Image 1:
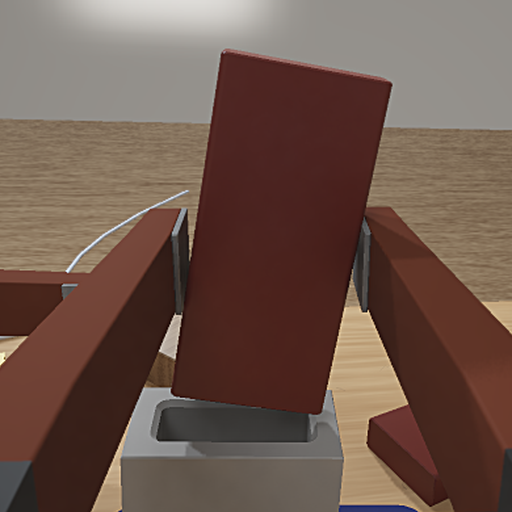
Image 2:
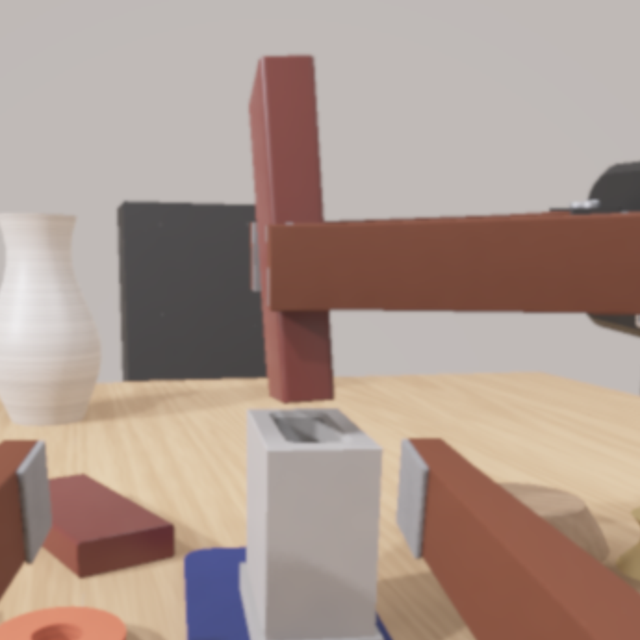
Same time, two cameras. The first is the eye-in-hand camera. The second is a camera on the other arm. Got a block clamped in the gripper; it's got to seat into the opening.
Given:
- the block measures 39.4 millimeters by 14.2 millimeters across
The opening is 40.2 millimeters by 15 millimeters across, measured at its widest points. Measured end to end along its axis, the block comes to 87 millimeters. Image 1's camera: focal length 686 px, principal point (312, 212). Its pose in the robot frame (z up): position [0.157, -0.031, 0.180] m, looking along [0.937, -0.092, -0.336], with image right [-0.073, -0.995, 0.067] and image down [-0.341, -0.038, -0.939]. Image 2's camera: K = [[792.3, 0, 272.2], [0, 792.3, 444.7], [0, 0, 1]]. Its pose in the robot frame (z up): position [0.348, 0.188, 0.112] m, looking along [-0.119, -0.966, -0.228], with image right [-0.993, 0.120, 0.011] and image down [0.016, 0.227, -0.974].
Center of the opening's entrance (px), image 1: (235, 420)
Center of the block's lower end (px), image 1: (247, 392)
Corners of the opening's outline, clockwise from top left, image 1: (162, 402), (308, 403), (312, 438), (154, 437)
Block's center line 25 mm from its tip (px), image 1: (263, 306)
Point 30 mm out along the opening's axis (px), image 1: (239, 320)
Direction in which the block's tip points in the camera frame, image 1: [-0.18, 0.95, 0.26]
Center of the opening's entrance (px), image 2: (307, 425)
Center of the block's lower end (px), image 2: (299, 398)
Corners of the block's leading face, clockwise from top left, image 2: (270, 397), (312, 394), (334, 400), (284, 404)
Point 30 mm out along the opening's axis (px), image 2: (309, 319)
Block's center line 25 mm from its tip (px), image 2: (293, 310)
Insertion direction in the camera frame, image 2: [-0.01, 0.97, 0.23]
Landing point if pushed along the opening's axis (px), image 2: (299, 423)
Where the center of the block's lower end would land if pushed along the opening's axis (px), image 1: (246, 415)
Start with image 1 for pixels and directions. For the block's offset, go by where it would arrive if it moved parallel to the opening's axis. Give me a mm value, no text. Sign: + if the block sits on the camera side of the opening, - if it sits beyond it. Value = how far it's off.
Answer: -1.9
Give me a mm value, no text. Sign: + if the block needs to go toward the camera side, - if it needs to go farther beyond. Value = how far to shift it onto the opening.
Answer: 1.9
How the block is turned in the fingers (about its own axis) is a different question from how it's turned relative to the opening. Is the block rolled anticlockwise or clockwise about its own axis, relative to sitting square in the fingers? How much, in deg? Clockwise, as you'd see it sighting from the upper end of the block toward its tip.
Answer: 0°
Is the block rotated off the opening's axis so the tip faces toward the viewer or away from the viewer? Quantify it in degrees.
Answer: 4° toward
